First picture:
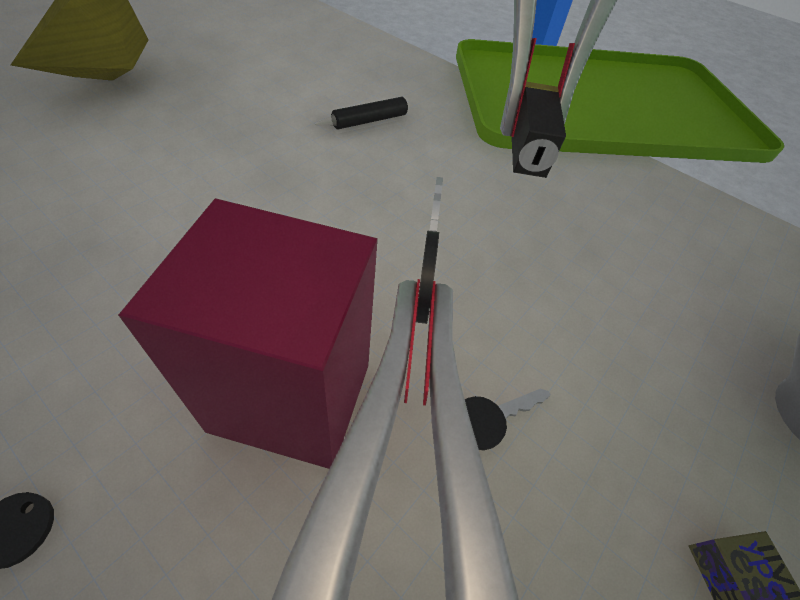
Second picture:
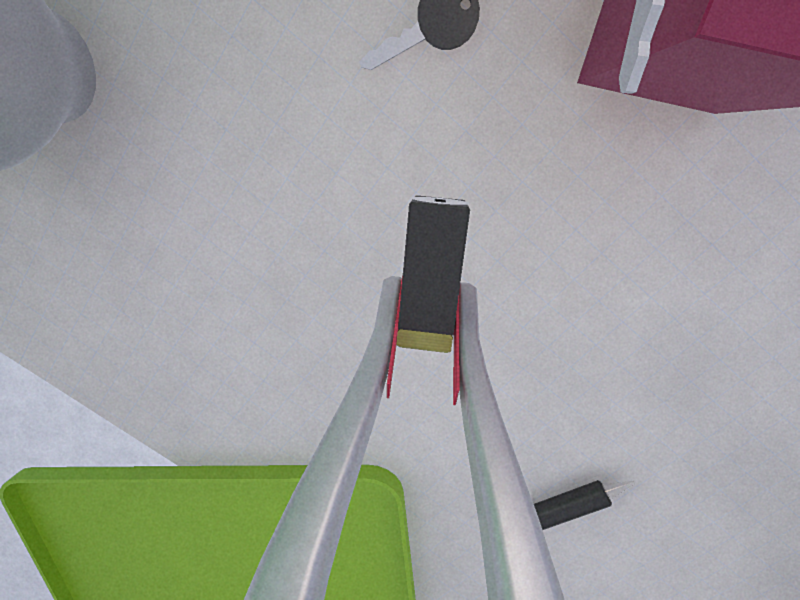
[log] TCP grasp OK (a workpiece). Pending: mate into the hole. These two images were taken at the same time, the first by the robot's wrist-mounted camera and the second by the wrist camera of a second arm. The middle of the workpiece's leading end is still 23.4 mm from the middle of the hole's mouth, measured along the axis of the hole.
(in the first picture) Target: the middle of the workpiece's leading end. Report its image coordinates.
(439, 179)
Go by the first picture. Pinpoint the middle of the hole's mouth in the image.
(538, 155)
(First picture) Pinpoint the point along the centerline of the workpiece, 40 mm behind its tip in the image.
(426, 283)
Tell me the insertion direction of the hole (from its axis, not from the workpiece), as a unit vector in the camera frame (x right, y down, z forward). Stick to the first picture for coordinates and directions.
[0.12, -0.81, 0.57]
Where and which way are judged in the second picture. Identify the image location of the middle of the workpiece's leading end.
(628, 92)
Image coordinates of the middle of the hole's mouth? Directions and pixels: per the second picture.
(440, 200)
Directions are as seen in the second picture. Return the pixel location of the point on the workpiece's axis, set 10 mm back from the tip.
(642, 31)
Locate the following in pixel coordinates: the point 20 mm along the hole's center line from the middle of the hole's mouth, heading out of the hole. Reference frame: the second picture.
(451, 99)
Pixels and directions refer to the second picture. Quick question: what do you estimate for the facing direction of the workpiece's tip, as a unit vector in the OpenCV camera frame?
[-0.10, 0.95, 0.31]
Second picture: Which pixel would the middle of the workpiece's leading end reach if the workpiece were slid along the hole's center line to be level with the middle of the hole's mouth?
(599, 216)
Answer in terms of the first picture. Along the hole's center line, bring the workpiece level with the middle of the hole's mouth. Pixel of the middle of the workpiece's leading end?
(444, 134)
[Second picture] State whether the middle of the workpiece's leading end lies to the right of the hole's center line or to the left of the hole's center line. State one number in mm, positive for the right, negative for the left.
32.8
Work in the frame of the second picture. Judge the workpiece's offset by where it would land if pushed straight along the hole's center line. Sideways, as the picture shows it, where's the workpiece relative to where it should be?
Too far right
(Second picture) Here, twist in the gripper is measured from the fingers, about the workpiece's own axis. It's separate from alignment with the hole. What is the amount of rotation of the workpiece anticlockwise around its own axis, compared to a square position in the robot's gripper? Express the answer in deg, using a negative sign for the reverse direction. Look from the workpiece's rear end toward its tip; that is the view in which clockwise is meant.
0
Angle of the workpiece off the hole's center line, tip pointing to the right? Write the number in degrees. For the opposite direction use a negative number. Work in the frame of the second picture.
-1
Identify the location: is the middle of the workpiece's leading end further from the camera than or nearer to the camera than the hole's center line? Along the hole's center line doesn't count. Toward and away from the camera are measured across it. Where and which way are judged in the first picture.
nearer
